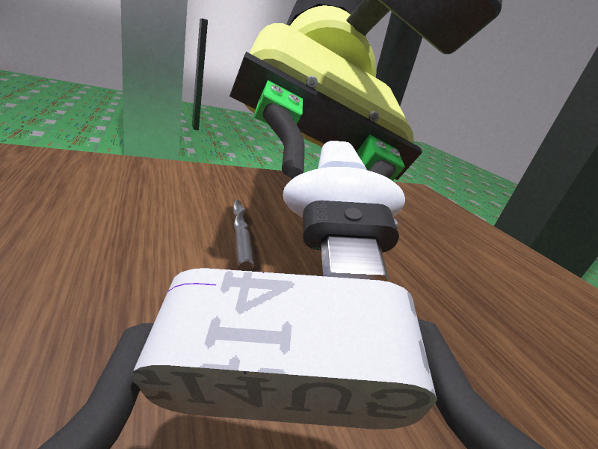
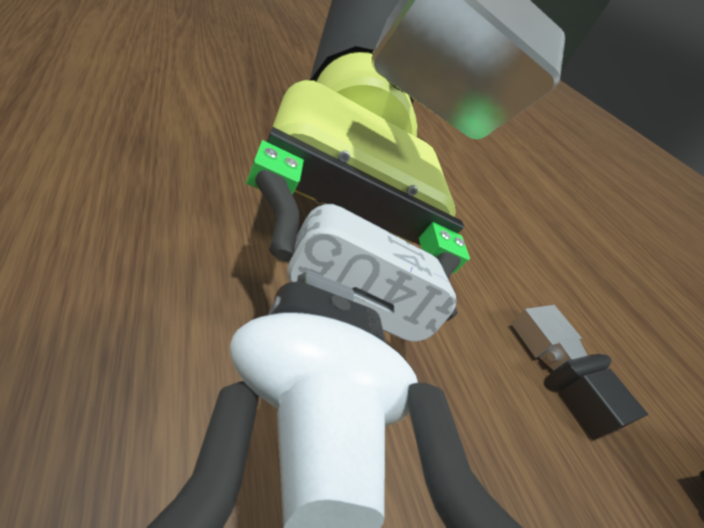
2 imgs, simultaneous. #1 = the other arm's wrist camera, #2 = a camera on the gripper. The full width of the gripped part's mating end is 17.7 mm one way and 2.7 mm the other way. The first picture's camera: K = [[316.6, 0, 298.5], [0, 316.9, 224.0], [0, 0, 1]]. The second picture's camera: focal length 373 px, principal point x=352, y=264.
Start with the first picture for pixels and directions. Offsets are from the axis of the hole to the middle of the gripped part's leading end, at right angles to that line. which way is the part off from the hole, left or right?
right
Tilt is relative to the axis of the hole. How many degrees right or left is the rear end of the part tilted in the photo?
3° left.
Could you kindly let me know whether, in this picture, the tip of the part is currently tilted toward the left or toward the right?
The tip is tilted toward the right.
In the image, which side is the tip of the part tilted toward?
Right
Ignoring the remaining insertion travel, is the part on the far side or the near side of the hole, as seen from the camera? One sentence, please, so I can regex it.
It is on the near side.
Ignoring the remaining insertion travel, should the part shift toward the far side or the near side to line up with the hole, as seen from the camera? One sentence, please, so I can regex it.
It should shift toward the far side.
